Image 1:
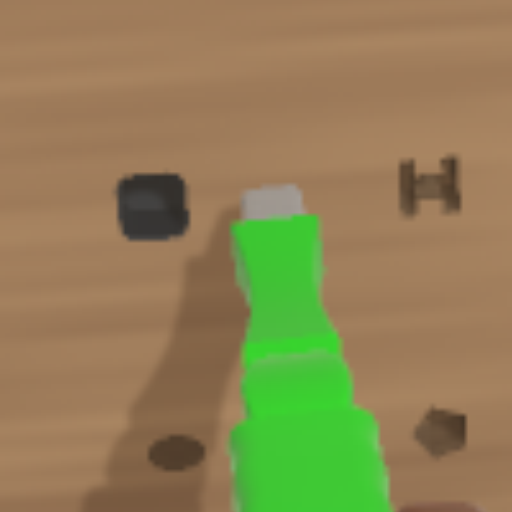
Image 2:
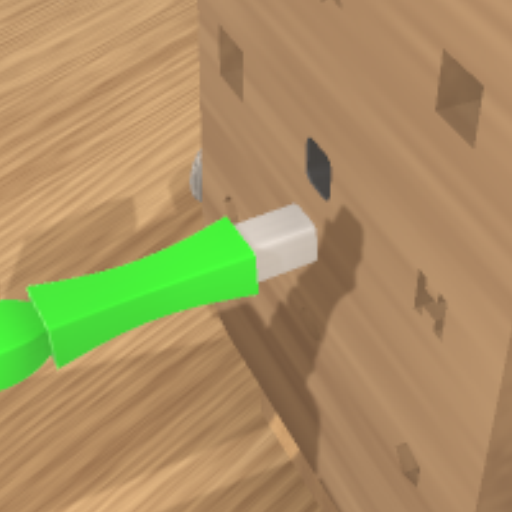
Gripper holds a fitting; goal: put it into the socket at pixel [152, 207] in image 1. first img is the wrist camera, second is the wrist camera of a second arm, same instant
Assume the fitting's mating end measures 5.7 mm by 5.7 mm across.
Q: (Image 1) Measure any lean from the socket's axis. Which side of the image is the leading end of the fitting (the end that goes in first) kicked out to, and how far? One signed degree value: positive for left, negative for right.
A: 2°
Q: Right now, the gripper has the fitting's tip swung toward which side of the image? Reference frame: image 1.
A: Left
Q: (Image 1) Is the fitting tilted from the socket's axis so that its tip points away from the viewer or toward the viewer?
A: toward
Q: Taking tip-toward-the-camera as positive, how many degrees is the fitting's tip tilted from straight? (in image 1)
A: 4 degrees
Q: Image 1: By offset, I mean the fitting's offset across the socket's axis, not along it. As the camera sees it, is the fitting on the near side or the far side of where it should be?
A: the near side
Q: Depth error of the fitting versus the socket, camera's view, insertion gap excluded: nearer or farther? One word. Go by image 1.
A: nearer
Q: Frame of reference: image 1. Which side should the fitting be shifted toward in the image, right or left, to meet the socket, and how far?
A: Left, 11.5 mm
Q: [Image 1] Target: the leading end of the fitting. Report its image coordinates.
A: [273, 213]
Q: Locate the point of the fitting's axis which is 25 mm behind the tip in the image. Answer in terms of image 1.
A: [288, 333]
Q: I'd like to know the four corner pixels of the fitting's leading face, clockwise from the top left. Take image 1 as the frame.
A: [240, 189], [299, 182], [305, 237], [246, 244]
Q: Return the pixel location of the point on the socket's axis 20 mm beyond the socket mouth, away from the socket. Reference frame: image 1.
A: [147, 283]
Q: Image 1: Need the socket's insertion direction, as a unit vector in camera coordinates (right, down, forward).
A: [-0.13, -0.34, 0.93]
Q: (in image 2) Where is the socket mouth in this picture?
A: [318, 169]
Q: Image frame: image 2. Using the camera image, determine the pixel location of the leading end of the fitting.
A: [306, 231]
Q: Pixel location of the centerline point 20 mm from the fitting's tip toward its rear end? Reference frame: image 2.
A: [145, 290]
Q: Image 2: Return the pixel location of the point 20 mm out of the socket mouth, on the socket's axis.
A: [168, 209]
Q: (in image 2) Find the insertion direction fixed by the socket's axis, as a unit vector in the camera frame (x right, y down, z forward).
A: [0.92, -0.26, 0.30]
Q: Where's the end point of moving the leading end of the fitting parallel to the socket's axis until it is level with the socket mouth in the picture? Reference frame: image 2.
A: [363, 215]
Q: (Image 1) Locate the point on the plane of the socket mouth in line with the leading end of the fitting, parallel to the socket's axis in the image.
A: [270, 187]
